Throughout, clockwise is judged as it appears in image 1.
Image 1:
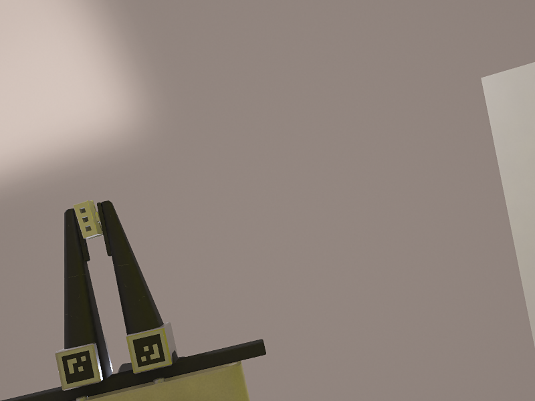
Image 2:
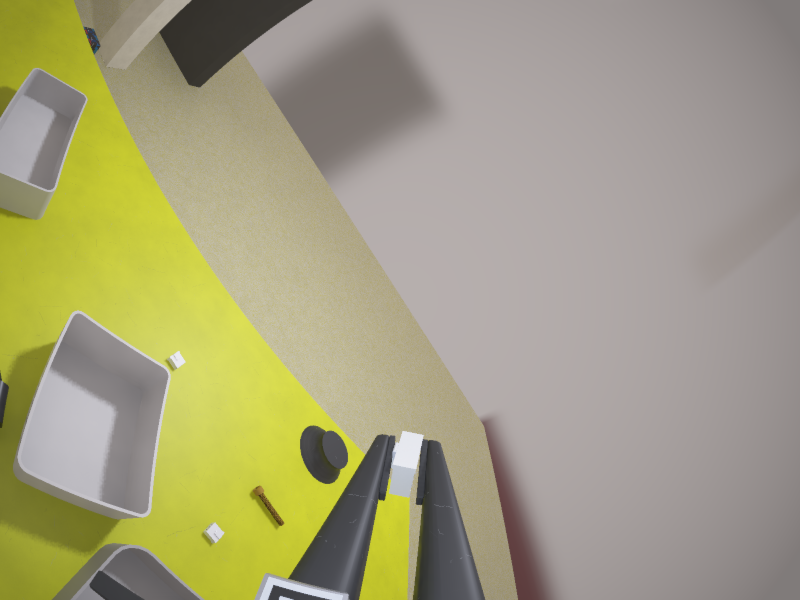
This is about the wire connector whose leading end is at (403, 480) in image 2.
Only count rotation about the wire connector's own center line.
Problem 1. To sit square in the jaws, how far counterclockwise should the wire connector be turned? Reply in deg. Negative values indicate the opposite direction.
-5

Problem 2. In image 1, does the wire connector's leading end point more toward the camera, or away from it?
toward
